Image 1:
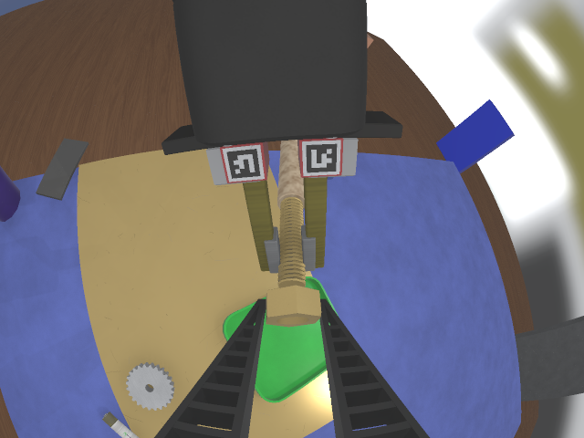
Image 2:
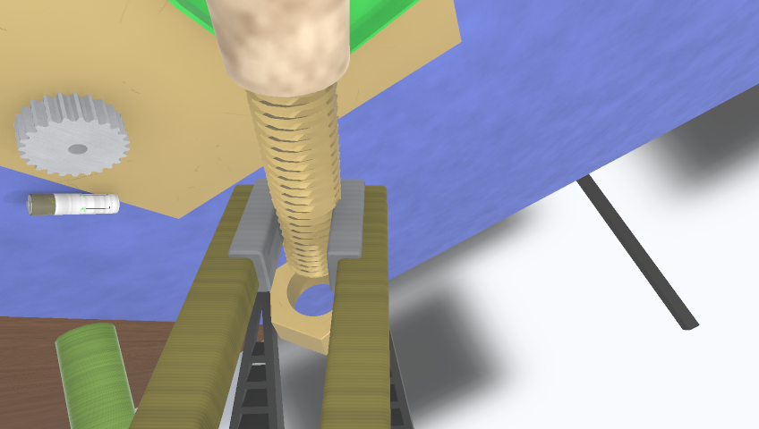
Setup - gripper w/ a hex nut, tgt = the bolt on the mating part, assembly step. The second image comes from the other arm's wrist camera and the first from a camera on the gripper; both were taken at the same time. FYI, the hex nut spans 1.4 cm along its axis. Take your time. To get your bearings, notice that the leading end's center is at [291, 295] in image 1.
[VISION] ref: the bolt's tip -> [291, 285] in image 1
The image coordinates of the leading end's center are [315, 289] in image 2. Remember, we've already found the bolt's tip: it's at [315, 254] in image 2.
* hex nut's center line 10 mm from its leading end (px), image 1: [292, 313]
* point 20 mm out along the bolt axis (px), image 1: [291, 320]
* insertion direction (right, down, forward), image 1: [0.00, -0.78, 0.63]
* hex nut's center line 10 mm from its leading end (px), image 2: [319, 303]
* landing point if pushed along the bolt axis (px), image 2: [313, 275]
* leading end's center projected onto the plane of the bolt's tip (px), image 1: [291, 280]
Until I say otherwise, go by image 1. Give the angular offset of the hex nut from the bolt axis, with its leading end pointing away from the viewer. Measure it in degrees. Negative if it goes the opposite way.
-2
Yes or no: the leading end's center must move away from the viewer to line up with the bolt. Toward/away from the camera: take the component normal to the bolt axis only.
yes
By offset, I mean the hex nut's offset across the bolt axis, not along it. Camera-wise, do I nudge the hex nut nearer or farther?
farther
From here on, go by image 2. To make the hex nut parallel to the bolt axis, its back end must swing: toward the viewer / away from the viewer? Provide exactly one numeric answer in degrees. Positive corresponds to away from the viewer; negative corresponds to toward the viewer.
-1
